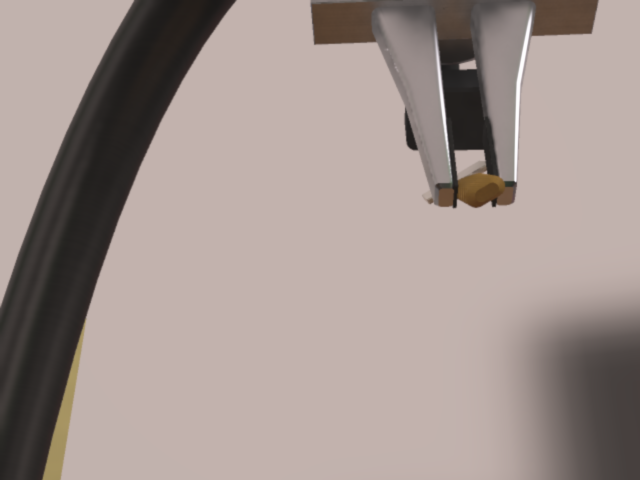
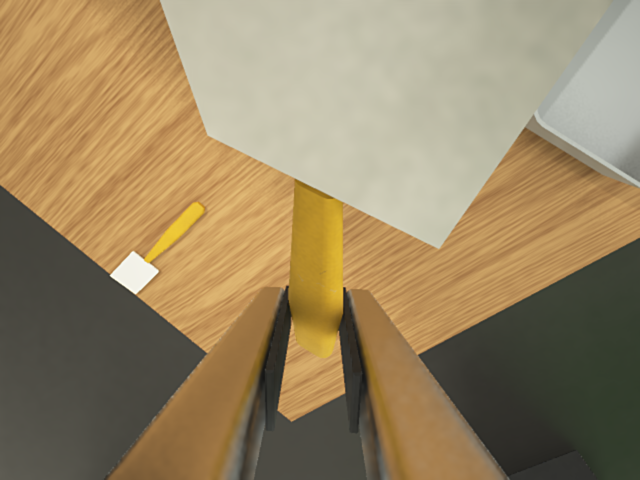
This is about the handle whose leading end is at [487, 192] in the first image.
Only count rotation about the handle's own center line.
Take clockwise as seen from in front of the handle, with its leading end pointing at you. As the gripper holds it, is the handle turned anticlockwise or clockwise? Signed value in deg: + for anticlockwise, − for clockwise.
30

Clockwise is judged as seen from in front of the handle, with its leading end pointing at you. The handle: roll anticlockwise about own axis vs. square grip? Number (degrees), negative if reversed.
30

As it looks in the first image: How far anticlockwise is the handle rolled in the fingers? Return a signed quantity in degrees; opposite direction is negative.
30
